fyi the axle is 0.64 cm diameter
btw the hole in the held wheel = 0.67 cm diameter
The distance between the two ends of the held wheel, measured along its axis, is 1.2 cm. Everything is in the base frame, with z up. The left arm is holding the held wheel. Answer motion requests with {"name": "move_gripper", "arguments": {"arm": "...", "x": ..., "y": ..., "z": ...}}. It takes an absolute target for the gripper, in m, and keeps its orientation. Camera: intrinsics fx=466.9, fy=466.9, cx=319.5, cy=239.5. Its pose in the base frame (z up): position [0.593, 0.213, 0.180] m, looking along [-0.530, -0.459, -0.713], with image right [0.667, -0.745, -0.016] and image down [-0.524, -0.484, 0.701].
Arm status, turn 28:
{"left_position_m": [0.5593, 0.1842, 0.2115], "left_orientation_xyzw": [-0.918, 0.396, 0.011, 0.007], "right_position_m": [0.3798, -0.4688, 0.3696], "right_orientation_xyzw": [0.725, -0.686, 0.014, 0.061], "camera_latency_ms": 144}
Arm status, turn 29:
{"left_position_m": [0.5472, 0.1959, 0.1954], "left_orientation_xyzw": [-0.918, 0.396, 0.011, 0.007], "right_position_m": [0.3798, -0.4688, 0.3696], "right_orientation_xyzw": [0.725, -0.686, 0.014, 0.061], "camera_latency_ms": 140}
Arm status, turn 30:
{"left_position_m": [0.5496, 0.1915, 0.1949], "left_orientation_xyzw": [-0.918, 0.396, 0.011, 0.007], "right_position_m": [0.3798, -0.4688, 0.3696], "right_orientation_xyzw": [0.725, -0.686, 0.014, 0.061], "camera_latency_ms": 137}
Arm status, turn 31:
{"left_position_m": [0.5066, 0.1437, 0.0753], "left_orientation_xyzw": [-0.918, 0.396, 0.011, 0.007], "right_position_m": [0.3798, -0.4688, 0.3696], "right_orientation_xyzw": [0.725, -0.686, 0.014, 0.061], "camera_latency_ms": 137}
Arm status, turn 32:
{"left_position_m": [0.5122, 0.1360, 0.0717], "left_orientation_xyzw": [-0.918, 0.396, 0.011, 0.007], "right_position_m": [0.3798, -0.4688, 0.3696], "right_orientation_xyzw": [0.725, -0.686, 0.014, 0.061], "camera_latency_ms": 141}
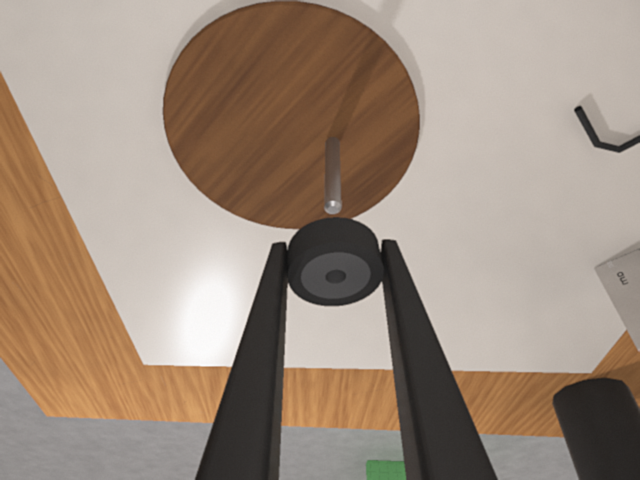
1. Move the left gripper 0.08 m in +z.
{"name": "move_gripper", "arguments": {"arm": "left", "x": 0.5122, "y": 0.1360, "z": 0.1517}}
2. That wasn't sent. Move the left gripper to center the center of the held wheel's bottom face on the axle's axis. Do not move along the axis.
{"name": "move_gripper", "arguments": {"arm": "left", "x": 0.5122, "y": 0.1360, "z": 0.0717}}
